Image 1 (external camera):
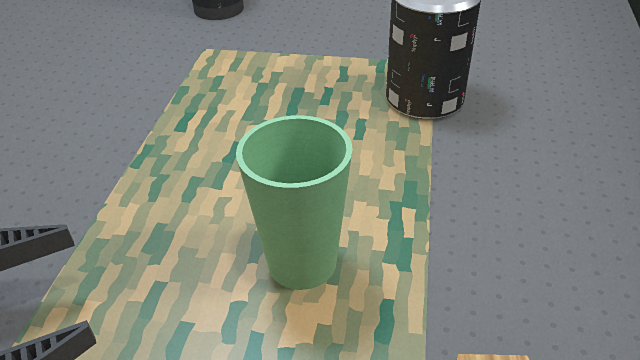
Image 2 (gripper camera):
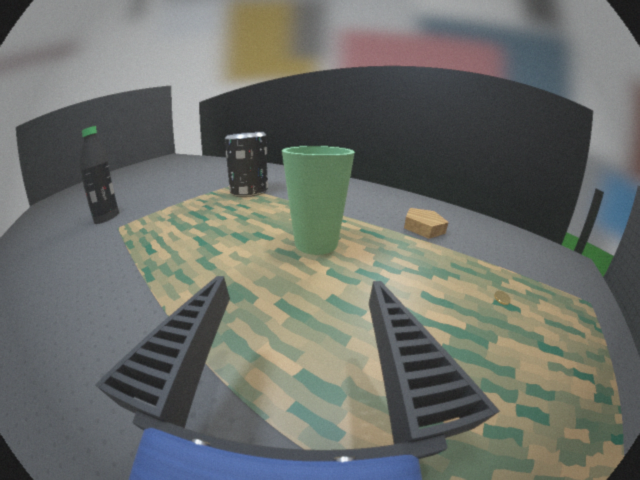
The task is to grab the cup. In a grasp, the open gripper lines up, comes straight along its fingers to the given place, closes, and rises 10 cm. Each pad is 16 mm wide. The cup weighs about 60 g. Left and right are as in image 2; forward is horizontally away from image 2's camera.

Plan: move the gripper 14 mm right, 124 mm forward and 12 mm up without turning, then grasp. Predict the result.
It's held firmly, and lifts cleanly.

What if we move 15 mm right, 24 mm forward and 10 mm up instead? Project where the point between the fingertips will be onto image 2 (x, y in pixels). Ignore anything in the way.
(327, 250)

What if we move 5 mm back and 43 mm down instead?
(299, 349)

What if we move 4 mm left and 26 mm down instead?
(292, 324)

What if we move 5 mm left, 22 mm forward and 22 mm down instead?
(292, 293)

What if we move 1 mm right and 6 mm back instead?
(297, 300)

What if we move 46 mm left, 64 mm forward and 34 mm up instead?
(239, 189)

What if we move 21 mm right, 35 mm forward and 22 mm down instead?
(332, 281)
